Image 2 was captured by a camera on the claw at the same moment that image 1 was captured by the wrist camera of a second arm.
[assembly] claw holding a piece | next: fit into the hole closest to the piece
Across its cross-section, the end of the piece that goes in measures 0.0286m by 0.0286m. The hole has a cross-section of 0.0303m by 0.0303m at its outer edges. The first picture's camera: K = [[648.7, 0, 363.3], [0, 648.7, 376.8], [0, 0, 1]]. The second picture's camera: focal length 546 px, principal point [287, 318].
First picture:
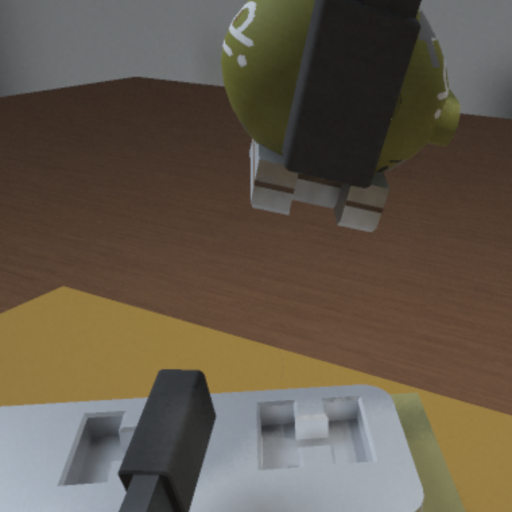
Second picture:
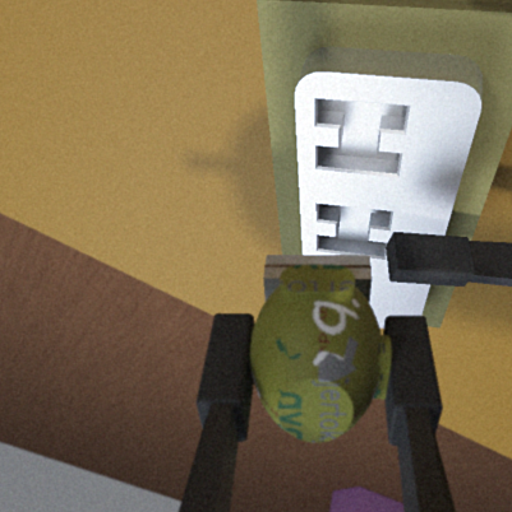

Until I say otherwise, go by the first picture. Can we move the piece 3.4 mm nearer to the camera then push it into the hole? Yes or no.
No. Tilt the piece's rear end 14.6 deg to the left and 8.2 deg further from the camera, pivoting on its tip. Then make that move, and push it straight in.
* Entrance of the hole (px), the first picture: [313, 429]
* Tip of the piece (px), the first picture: [309, 193]
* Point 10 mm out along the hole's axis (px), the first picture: [312, 401]
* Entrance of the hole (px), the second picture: [358, 140]
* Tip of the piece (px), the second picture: [317, 291]
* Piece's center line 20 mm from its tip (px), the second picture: [316, 340]
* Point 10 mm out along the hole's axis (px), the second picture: [355, 159]
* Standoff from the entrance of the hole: 67.7 mm
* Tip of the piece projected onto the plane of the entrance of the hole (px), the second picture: [349, 138]
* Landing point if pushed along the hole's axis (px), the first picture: [313, 422]
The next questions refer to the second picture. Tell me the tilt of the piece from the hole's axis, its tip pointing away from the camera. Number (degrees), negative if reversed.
15.1
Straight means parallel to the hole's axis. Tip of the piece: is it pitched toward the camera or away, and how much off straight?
Away, 15.1°
